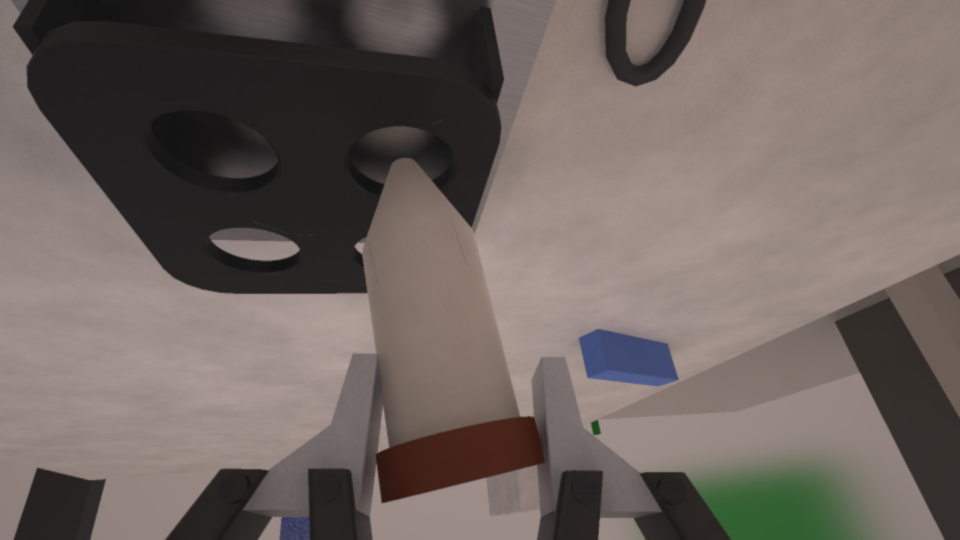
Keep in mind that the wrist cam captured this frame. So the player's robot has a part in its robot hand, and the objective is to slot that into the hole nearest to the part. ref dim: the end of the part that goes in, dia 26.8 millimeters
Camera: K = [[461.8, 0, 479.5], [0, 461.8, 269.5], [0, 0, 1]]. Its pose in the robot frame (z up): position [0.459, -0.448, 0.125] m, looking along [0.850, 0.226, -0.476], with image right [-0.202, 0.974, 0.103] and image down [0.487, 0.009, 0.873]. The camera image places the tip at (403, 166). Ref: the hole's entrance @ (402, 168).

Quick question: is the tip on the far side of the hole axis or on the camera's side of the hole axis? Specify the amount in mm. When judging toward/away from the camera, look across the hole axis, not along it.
Camera's side, 4.5 mm

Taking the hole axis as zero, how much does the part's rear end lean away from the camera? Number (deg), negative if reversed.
4

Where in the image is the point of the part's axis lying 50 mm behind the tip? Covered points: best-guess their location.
(440, 351)

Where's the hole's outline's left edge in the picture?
(347, 168)

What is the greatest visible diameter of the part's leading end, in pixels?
26 px

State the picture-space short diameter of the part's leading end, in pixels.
16 px

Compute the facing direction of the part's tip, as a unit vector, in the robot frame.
[-0.05, -0.13, -0.99]

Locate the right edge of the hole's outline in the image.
(455, 169)

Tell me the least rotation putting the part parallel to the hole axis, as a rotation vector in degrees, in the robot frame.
[8, -3, 0]

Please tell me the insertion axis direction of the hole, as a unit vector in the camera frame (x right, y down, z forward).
[-0.10, -0.87, 0.48]

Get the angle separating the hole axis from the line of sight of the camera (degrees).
49°

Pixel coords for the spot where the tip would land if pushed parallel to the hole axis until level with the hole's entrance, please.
(403, 157)

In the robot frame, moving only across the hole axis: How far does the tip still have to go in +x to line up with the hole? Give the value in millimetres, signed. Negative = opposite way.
4.5

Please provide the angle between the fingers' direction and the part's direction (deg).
15°

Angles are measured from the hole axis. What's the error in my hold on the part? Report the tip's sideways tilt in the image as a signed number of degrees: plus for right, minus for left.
-7°

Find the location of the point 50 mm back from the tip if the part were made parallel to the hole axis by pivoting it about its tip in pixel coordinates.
(409, 350)
